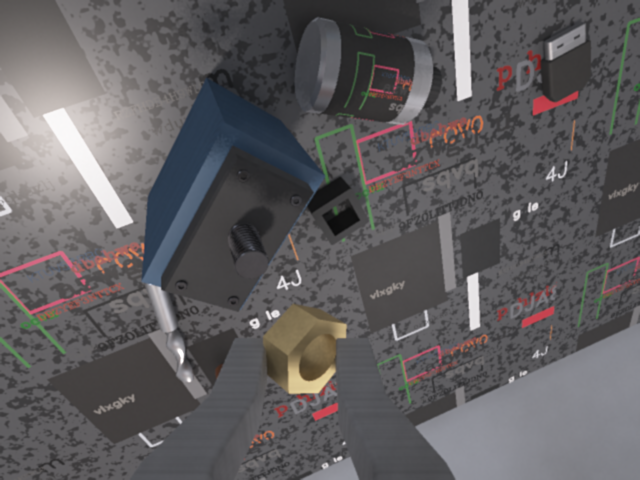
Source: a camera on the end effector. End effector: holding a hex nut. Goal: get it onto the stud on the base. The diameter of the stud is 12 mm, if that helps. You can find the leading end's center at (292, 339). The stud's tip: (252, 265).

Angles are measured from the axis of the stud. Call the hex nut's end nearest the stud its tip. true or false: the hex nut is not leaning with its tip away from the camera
false
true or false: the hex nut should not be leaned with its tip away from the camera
true
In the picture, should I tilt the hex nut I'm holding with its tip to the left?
No
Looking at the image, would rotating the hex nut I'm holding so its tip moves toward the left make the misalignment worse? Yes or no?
Yes
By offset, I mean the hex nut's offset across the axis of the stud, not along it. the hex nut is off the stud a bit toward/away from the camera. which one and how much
toward, 1 mm
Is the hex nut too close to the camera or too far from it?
Too close
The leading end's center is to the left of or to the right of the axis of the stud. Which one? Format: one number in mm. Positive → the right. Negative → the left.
5
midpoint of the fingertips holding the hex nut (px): (302, 353)
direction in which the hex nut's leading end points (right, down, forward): [-0.67, -0.28, 0.68]
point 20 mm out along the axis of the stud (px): (263, 302)
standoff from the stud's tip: 39 mm
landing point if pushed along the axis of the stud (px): (264, 259)
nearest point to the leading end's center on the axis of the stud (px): (277, 347)
